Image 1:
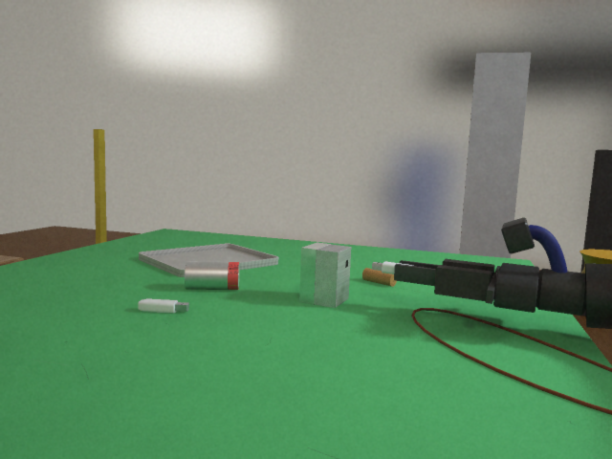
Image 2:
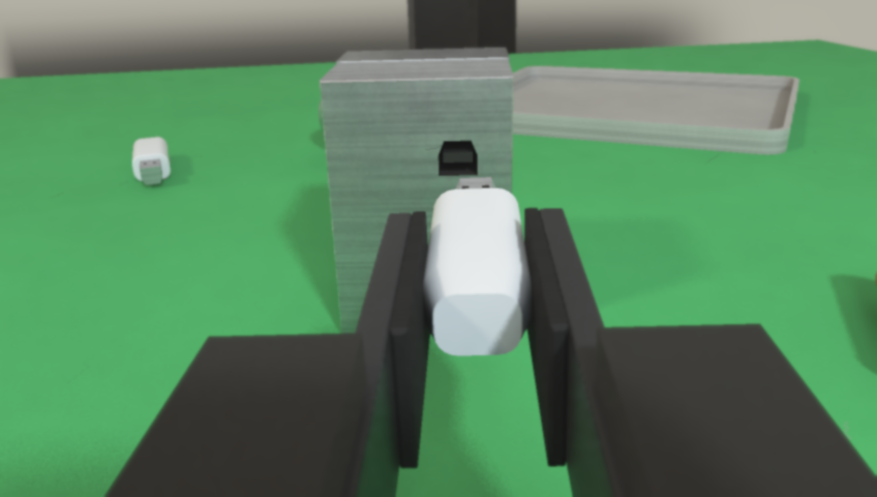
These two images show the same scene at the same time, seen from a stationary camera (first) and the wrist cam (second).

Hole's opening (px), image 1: (346, 263)
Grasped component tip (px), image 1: (372, 265)
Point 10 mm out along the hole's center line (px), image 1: (355, 264)
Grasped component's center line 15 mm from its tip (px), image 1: (386, 267)
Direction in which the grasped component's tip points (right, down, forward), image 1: [-0.91, -0.11, 0.41]
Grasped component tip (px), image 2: (476, 196)
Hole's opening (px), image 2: (457, 158)
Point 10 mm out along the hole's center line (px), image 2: (457, 171)
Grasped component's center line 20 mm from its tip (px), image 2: (476, 237)
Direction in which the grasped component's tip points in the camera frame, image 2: [0.05, -0.39, 0.92]
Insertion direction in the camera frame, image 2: [0.04, -0.39, 0.92]
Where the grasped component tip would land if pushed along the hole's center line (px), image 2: (474, 154)
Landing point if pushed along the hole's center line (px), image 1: (348, 262)
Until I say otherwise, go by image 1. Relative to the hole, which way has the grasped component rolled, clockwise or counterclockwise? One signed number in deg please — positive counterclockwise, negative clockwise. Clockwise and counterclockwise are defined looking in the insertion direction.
+1
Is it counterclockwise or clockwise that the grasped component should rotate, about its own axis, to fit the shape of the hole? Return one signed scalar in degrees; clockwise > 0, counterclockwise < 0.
+1
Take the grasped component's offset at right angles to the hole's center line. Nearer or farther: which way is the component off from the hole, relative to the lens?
Farther
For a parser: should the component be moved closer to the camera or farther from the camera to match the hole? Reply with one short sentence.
It should be moved closer to the camera.
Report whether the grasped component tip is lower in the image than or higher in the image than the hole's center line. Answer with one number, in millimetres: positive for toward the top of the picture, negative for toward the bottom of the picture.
+1.6
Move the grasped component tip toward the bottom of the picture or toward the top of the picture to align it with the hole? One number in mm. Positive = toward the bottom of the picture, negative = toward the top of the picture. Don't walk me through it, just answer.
+1.6
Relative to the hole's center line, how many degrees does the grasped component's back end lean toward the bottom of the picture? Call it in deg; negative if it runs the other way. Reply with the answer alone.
+1
